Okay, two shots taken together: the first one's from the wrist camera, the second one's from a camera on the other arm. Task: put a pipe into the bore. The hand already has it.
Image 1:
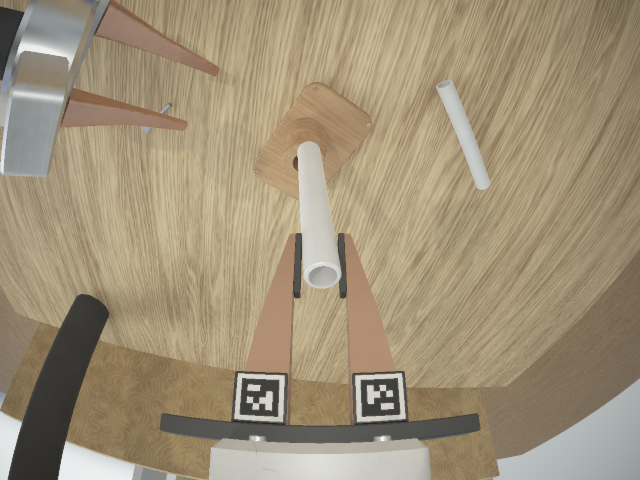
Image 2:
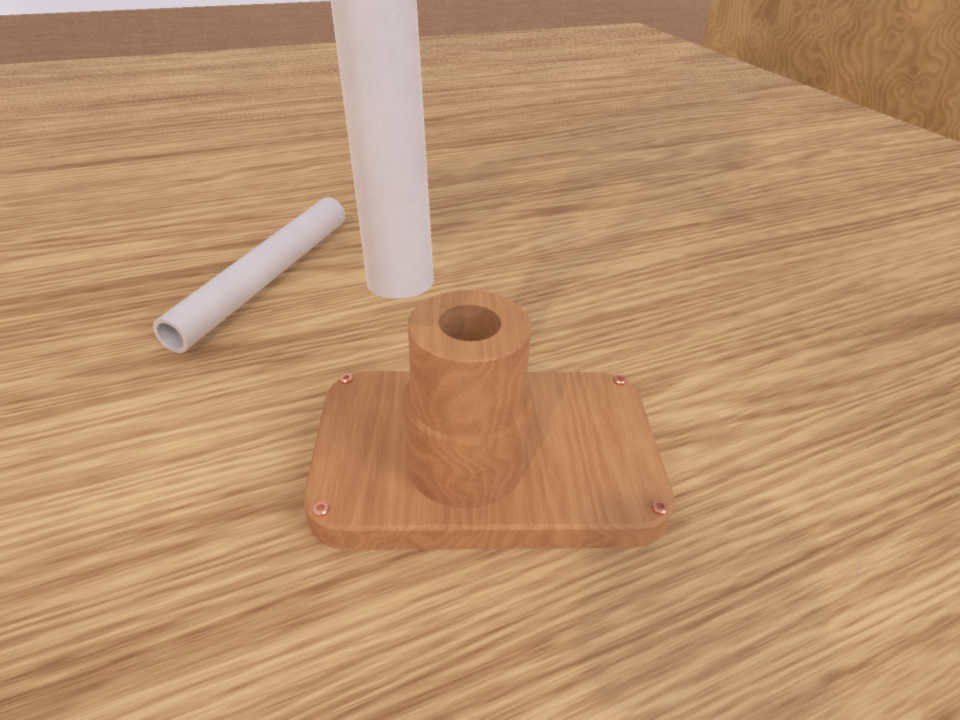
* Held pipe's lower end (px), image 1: (308, 151)
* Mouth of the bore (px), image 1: (303, 163)
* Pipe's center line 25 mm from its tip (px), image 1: (310, 170)
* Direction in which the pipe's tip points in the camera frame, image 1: [-0.07, -0.64, 0.77]
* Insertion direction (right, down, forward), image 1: [0.00, -0.64, 0.76]
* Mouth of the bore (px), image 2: (469, 322)
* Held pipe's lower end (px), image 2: (400, 281)
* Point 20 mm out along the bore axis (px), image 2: (472, 244)
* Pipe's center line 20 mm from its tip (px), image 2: (391, 189)
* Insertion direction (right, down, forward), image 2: [-0.03, 0.78, 0.62]
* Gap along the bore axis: 0.0139 m
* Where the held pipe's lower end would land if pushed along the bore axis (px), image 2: (403, 335)
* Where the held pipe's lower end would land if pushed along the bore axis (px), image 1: (309, 142)
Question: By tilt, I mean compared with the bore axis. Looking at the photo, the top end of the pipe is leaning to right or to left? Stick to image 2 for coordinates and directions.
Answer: left
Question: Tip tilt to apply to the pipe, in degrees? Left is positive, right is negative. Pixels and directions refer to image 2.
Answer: +3°
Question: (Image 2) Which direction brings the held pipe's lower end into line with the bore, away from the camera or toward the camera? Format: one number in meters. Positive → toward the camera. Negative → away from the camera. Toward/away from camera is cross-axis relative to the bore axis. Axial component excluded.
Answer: -0.0049
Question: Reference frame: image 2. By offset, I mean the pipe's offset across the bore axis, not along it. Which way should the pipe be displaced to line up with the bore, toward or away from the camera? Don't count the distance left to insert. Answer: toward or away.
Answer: away
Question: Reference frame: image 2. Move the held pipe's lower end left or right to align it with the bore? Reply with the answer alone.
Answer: Right
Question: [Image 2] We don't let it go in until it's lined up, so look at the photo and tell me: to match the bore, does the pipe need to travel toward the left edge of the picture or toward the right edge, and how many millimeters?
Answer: Toward the right edge, 15.0 mm
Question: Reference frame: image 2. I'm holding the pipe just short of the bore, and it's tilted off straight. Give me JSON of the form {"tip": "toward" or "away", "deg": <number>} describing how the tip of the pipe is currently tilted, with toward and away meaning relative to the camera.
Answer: {"tip": "toward", "deg": 3}
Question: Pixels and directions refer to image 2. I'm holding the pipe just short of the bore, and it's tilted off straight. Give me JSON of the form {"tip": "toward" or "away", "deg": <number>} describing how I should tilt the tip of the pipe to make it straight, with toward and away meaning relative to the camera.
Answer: {"tip": "away", "deg": 3}
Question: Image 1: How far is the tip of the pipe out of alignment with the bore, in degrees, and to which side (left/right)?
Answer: 4 degrees, left
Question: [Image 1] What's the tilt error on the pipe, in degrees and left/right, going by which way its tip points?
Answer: 4° left
